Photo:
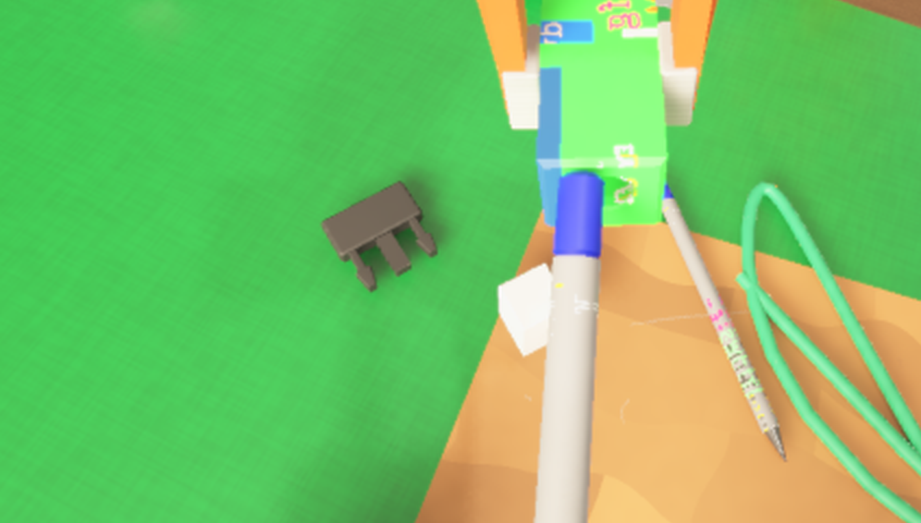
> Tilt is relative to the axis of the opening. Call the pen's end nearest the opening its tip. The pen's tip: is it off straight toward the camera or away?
Toward, by 16.9°.

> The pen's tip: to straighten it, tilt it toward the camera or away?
Away, by 16.9°.

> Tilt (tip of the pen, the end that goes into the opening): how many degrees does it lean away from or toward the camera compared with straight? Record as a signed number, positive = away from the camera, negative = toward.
-16.9°

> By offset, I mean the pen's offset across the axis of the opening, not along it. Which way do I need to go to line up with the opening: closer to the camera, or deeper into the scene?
Deeper into the scene.

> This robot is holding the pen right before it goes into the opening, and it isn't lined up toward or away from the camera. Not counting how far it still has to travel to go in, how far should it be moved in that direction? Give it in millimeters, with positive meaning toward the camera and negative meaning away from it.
-8 mm

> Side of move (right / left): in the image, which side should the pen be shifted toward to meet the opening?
Right

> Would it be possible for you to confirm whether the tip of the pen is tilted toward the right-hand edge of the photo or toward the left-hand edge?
It is tilted toward the right-hand edge.

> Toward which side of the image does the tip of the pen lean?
Right
